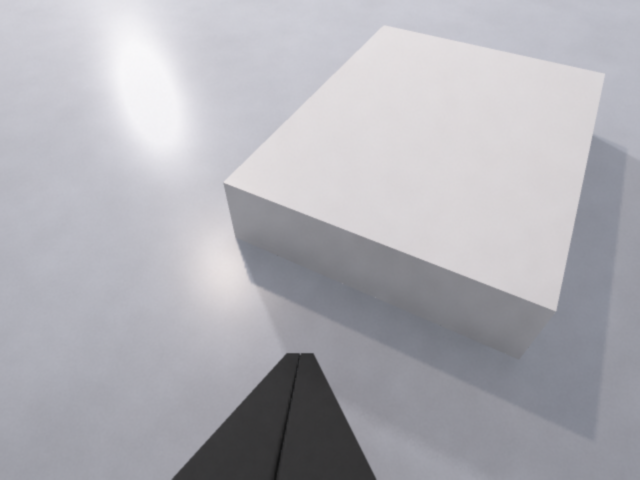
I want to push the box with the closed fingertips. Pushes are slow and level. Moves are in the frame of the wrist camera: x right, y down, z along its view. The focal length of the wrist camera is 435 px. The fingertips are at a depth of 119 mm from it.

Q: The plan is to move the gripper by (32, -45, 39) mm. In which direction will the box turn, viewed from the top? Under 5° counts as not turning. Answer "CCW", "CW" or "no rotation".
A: no rotation

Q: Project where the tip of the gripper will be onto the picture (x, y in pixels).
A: (392, 219)

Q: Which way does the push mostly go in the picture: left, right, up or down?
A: up
